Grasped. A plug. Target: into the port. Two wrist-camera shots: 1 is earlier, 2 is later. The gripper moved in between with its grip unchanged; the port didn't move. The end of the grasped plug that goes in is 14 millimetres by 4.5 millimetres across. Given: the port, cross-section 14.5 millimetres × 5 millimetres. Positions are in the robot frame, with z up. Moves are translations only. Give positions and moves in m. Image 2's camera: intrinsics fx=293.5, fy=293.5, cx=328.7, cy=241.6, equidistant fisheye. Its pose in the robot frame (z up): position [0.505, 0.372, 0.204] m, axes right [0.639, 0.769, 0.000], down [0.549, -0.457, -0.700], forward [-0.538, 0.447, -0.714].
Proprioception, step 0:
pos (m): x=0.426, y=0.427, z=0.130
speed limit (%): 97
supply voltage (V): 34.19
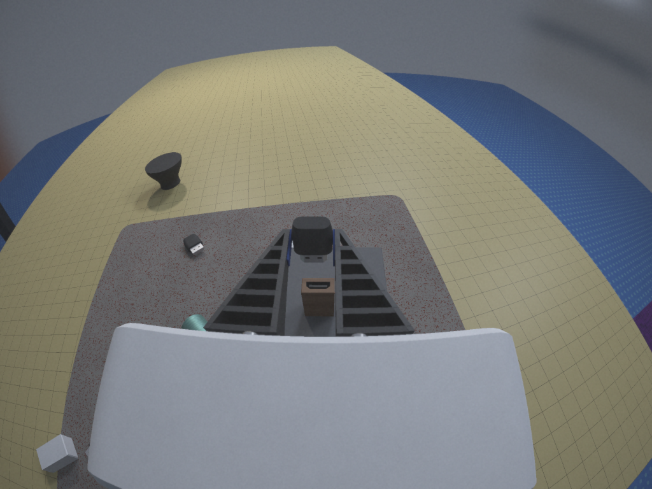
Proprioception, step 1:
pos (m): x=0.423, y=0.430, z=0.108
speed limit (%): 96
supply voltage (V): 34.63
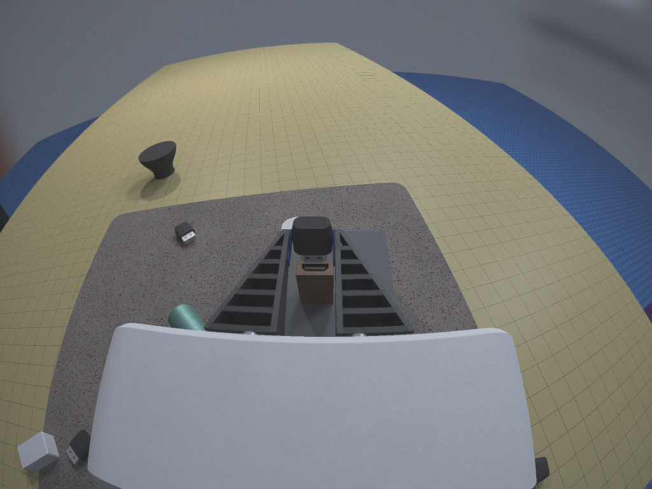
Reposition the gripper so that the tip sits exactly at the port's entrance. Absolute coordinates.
x=0.423, y=0.431, z=0.101
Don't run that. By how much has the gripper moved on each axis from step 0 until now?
x=-0.003, y=0.003, z=-0.022
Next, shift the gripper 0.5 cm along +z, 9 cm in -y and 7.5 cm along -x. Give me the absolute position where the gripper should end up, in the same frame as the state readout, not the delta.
x=0.348, y=0.340, z=0.113
